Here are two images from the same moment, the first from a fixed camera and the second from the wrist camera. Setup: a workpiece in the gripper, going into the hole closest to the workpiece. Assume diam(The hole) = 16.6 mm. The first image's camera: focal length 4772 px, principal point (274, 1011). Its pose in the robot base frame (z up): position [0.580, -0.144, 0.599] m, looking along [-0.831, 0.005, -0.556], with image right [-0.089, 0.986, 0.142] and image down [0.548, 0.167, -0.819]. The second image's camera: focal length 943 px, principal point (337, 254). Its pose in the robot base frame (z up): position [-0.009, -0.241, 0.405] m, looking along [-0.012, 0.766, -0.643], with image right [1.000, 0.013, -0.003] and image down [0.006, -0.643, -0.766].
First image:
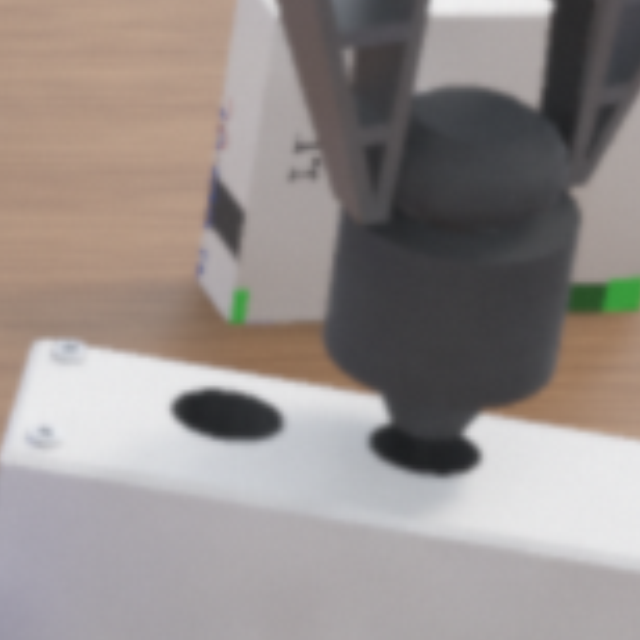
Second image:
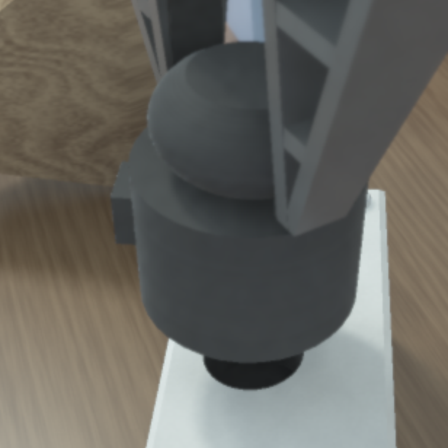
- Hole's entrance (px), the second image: (253, 352)

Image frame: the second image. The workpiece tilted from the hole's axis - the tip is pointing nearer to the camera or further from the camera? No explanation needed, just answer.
Further

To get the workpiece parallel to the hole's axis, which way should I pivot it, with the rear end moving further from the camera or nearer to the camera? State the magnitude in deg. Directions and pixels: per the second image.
Further, 2 deg
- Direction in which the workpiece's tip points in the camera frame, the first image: [-0.11, 0.78, 0.61]
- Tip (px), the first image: (429, 416)
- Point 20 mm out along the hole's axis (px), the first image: (448, 320)
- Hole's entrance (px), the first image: (425, 448)

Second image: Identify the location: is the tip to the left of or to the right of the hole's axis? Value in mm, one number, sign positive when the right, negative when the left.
0
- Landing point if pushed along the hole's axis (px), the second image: (251, 353)
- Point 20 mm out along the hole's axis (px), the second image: (245, 258)
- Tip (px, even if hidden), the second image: (249, 331)
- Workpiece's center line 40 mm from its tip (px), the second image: (251, 120)
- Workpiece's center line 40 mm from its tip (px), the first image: (468, 162)
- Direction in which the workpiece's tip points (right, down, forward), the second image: [-0.07, 0.75, 0.66]

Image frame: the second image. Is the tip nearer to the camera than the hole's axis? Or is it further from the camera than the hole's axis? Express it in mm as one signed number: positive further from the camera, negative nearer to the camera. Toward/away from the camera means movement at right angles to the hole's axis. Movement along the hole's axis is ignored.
0

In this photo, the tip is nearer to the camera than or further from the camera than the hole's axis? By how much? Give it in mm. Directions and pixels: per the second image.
0 mm
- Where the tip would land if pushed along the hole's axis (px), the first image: (423, 447)

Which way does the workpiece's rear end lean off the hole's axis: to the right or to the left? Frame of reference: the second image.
Right

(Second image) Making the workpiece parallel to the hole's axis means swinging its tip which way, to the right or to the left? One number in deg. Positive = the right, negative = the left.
4
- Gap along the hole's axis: 5 mm
